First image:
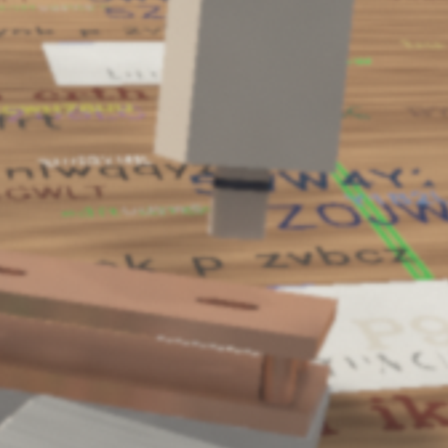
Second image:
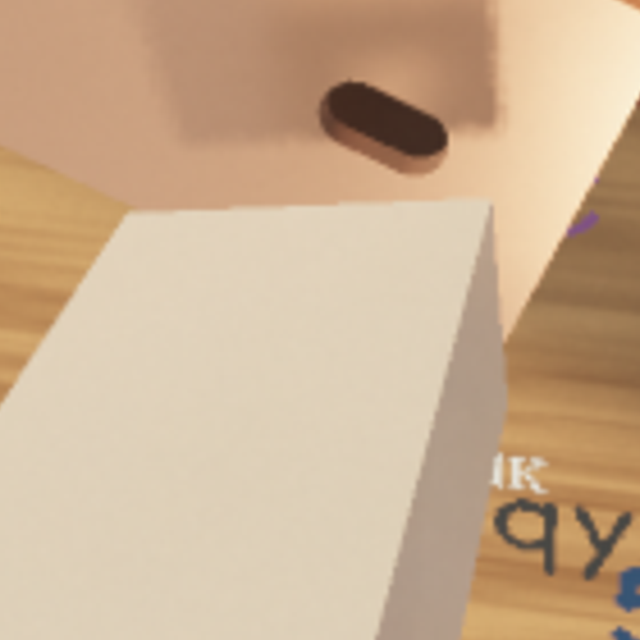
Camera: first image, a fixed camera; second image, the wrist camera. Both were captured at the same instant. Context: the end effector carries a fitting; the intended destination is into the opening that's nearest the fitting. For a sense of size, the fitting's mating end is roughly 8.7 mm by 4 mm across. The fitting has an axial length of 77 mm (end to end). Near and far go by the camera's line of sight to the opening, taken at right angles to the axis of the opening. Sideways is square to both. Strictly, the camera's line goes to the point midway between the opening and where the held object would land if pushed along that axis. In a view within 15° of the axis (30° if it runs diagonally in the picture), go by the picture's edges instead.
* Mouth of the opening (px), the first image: (227, 303)
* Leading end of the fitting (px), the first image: (236, 237)
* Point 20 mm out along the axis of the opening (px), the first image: (242, 173)
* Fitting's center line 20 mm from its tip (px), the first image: (249, 102)
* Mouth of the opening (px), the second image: (383, 128)
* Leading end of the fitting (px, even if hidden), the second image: (346, 241)
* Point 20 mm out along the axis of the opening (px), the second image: (340, 246)
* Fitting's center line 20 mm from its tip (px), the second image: (293, 372)
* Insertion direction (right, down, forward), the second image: [0.01, -0.26, 0.96]
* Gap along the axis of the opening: 10.9 mm
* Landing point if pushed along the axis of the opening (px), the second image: (369, 178)
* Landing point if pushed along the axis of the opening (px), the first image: (228, 309)
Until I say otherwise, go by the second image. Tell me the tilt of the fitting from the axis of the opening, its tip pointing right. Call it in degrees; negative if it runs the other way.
+0.9
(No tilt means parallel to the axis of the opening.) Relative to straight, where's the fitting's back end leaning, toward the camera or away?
It's leaning toward the camera.
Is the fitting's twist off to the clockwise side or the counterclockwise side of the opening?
counterclockwise
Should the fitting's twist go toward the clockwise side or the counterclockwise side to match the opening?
clockwise
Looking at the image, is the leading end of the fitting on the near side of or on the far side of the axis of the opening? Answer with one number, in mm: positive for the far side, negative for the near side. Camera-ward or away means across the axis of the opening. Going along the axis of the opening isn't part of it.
+4.0
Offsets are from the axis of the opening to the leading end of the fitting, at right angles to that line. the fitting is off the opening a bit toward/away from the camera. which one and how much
away, 4.0 mm
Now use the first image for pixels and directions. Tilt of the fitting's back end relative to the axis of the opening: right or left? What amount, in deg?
0.8 degrees left
